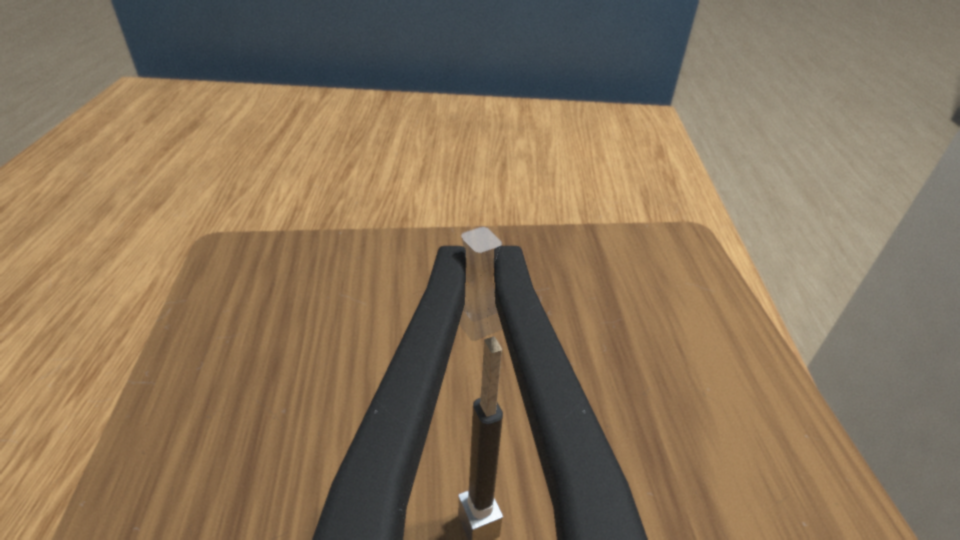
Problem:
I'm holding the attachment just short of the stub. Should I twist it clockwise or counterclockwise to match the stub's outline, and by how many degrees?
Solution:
Clockwise, 7.4 degrees.

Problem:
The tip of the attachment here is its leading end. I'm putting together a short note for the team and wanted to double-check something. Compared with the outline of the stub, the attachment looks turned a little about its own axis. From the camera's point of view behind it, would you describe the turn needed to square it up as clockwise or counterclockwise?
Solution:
Clockwise

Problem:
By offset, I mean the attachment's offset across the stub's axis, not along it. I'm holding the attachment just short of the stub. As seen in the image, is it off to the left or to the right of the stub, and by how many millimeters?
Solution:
To the left, 5.4 mm

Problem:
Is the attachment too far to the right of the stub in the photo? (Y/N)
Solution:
N

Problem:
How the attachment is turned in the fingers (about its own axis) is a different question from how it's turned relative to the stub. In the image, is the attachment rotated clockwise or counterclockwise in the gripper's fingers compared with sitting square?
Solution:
counterclockwise

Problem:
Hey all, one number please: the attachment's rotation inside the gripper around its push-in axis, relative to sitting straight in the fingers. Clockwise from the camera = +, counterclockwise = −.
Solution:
-30.8°

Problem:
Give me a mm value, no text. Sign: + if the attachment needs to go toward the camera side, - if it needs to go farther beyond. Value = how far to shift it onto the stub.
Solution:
9.7
